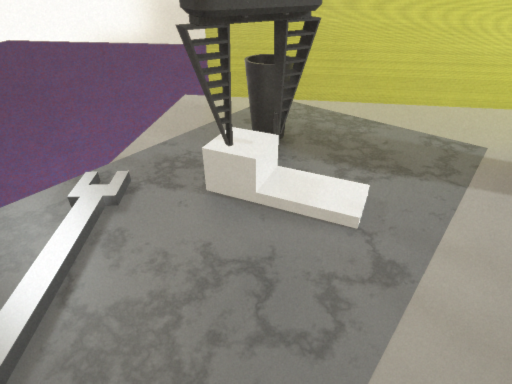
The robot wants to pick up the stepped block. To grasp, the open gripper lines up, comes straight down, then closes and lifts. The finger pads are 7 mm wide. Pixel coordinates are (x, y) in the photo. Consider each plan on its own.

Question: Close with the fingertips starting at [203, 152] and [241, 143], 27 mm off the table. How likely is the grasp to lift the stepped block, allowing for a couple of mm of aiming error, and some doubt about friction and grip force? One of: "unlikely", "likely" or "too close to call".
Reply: unlikely

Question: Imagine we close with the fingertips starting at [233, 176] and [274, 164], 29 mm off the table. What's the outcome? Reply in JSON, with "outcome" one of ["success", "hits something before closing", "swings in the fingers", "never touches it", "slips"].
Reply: {"outcome": "slips"}
